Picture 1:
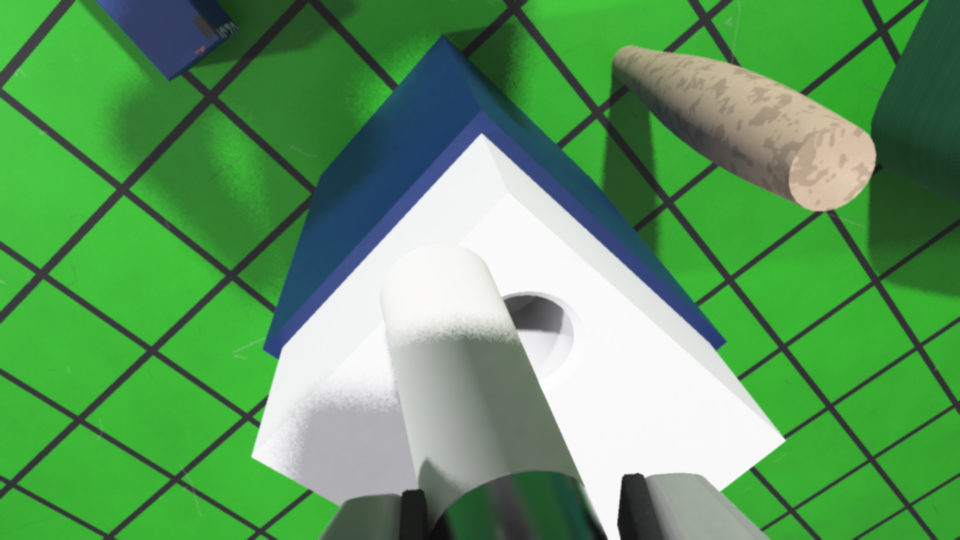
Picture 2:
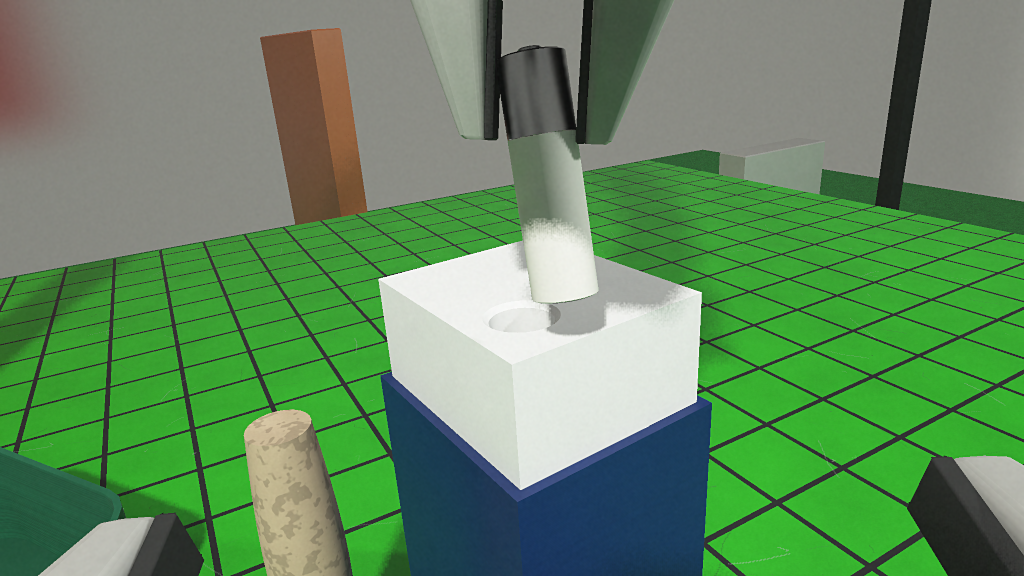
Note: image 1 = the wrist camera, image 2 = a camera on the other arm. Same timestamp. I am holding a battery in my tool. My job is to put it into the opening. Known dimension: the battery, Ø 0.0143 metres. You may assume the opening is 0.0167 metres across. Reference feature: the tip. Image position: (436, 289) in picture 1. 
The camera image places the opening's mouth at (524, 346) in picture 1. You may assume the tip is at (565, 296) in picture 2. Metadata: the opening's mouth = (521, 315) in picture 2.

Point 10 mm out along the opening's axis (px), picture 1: (535, 383)
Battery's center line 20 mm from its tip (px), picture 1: (473, 406)
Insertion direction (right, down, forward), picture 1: [-0.11, -0.45, 0.89]
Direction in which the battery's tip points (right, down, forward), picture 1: [-0.24, -0.59, 0.77]
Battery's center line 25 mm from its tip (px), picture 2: (548, 179)
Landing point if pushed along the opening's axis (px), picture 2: (567, 349)
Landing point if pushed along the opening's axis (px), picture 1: (431, 248)
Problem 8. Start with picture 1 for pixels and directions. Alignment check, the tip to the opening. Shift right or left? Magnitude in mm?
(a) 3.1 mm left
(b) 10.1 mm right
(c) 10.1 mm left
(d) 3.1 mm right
b
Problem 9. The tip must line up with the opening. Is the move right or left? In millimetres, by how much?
10.1 mm right
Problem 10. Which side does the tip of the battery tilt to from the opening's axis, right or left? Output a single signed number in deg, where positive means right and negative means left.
-6
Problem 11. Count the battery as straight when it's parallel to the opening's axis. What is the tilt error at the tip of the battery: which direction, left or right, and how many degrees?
Left, 6°
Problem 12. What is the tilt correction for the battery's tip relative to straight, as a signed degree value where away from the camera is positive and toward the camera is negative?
+11°
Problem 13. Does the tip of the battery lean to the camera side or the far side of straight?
It leans to the camera side, by 11°.
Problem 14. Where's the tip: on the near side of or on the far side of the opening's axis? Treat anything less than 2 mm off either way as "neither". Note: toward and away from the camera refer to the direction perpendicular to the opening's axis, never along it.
Near side
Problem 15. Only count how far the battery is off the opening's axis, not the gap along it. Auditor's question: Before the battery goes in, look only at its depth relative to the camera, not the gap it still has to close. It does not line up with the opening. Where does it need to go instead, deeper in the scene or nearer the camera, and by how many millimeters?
Deeper in the scene, 19.9 mm
